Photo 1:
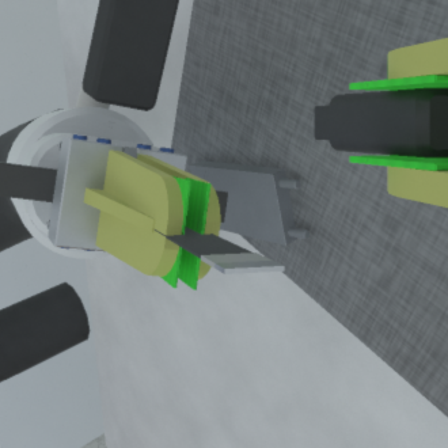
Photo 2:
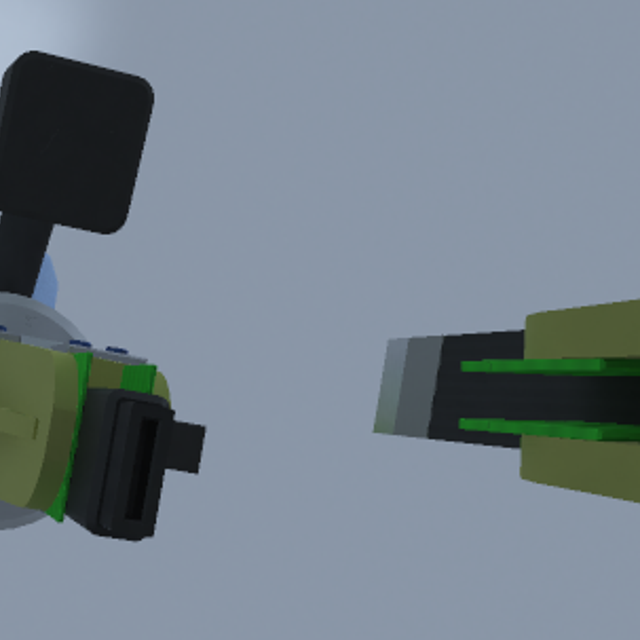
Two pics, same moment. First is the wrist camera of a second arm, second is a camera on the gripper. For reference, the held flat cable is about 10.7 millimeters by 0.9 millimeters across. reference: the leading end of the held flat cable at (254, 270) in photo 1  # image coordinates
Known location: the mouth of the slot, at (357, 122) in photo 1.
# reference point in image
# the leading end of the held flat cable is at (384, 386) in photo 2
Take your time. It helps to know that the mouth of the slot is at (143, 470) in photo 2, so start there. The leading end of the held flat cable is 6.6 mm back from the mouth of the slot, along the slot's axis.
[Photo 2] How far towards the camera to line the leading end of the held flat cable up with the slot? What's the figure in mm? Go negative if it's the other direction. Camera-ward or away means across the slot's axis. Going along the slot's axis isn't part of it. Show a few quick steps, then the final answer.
Photo 2: tip at (384, 386), slot at (143, 470)
Photo 1: tip at (254, 270), slot at (357, 122)
Let g be the gap along the axis, d the offset away from photo 2's camera, and s the offset downward in photo 2
s ≈ -13.1 mm
In photo 2 it looks 22.6 mm out along the axis: 0.31 g + 0.93 d + 0.19 s = 22.6
In photo 1 it looks 15.4 mm out along the axis: 0.59 g + 0.04 d - 0.81 s = 15.4
Solving: g = 6.4 mm, d = 24.8 mm
So: 24.8
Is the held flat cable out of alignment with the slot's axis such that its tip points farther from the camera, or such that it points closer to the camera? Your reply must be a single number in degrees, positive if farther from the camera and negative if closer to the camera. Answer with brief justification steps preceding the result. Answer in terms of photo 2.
Tip at (384, 386)
30 mm back along its center line: (591, 390)
If it were straight, that would be at (591, 390)
The difference has a component of 0.0 px closer to the camera
At about 10.88 px/mm, that's 0.0 / 10.88 = 0.0 mm
Its rear end leans asin(0.0 / 30) = 0° that way
So: 0
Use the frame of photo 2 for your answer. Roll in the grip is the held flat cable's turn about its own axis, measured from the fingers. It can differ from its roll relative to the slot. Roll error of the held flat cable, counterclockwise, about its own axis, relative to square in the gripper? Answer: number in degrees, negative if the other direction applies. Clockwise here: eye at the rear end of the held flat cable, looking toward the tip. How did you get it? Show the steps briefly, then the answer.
Across its tip, its midline runs from (376, 433) to (391, 339)
Square in the fingers, that would run from (382, 433) to (385, 339)
So it's rolled about 8° clockwise
So: -8
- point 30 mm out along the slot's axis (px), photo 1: (264, 122)
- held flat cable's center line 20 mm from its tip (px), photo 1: (207, 245)
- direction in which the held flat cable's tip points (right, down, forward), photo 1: [0.22, 0.00, -0.98]
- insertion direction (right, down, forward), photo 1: [0.22, 0.00, -0.98]
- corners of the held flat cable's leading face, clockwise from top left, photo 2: (388, 339), (395, 340), (379, 433), (372, 432)
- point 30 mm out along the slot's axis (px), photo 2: (250, 507)
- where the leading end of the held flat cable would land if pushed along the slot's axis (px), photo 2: (353, 385)
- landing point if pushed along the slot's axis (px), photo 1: (275, 280)
